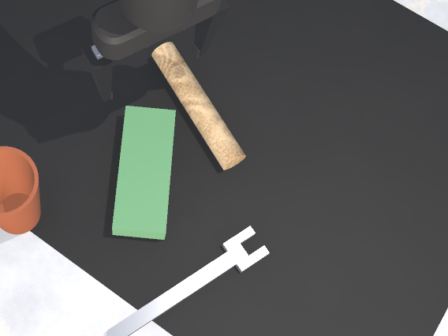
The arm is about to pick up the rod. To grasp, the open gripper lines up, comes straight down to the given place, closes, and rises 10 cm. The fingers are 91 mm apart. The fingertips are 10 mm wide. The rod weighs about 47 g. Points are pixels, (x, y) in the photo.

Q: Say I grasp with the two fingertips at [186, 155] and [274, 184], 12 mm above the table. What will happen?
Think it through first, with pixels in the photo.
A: Way in: clear.
The fingers overlap it by 13 mm from their tips.
They only catch its edge, so the first finger pushes it aside.
Answer: A finger catches its edge, and pushes it aside.
